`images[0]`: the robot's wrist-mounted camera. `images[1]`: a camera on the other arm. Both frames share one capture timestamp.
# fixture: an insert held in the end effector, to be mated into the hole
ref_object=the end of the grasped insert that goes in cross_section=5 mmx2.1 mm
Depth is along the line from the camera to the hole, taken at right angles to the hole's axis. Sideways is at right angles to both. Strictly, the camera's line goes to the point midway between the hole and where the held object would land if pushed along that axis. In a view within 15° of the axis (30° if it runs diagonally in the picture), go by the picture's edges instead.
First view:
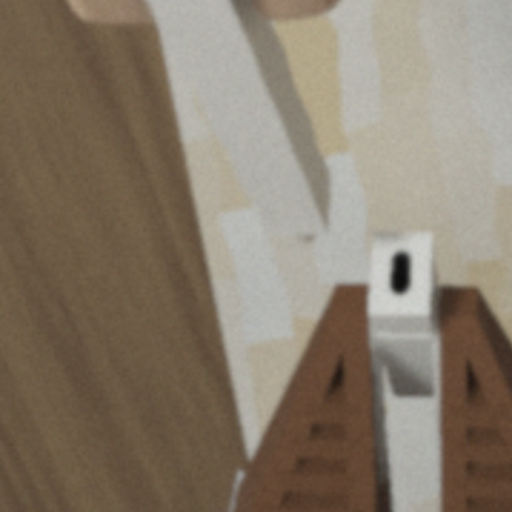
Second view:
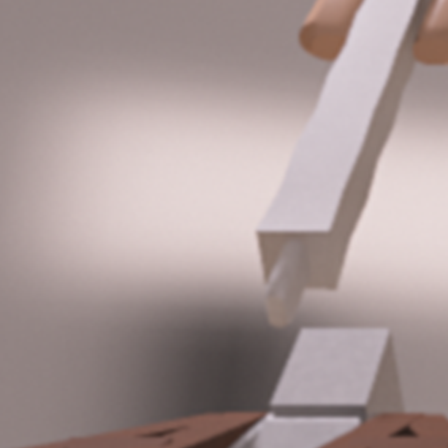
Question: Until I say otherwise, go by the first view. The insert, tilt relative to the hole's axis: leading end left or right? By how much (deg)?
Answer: right, 2°
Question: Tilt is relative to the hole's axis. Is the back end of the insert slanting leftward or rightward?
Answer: It slants leftward.
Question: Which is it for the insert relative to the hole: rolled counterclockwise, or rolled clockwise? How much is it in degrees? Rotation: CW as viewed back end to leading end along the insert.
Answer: counterclockwise, 2°
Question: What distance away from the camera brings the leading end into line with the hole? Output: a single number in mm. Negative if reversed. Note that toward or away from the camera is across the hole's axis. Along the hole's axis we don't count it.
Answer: -5
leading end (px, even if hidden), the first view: [309, 226]
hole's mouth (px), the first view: [400, 272]
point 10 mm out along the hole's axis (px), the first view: [394, 243]
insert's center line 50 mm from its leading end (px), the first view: [211, 7]
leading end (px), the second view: [276, 311]
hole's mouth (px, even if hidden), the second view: [355, 373]
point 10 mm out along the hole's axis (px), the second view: [384, 290]
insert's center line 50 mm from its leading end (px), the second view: [387, 38]
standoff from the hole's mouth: 9 mm
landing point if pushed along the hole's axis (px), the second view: [240, 391]
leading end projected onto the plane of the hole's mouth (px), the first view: [319, 254]
